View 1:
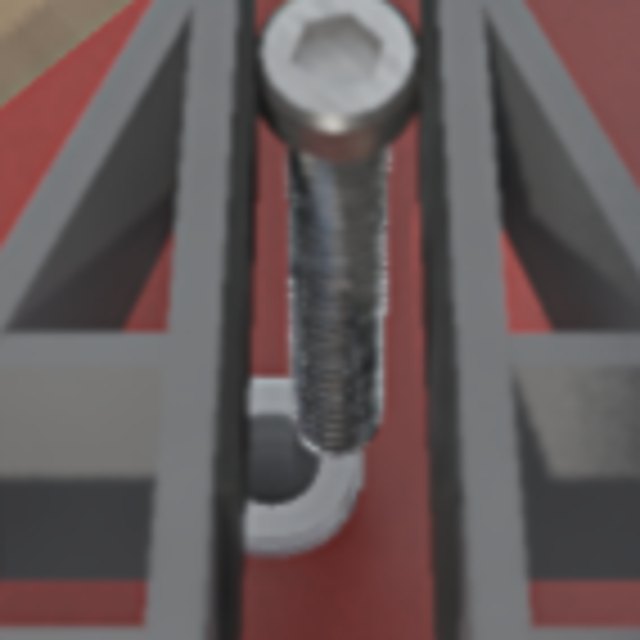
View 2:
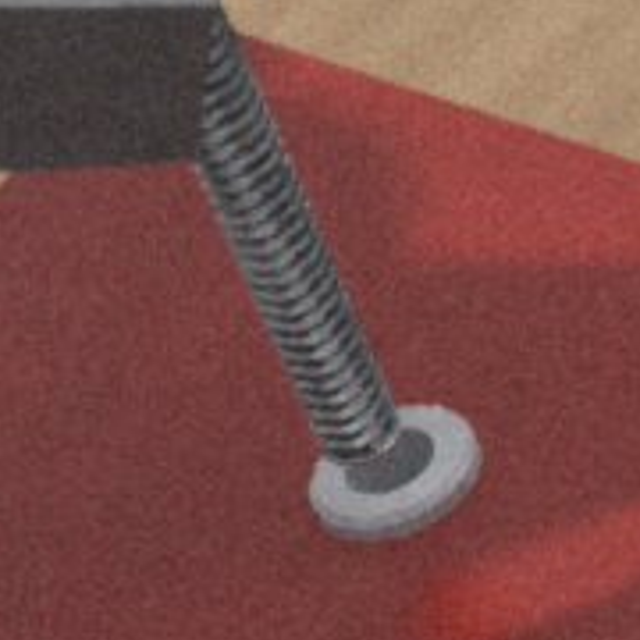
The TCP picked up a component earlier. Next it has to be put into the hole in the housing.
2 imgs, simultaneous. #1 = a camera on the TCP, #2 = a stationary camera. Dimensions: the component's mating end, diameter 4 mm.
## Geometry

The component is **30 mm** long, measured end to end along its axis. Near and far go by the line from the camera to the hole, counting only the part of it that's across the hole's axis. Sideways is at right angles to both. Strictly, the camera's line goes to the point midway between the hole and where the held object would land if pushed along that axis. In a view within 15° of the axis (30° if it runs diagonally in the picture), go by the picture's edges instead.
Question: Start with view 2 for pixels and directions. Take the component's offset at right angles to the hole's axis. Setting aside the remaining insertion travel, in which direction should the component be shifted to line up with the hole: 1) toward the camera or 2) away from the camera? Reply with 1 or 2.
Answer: 2
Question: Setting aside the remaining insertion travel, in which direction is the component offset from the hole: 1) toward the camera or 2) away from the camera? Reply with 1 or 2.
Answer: 1
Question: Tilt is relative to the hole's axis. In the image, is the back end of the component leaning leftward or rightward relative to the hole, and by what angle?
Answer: Rightward, 2.0°
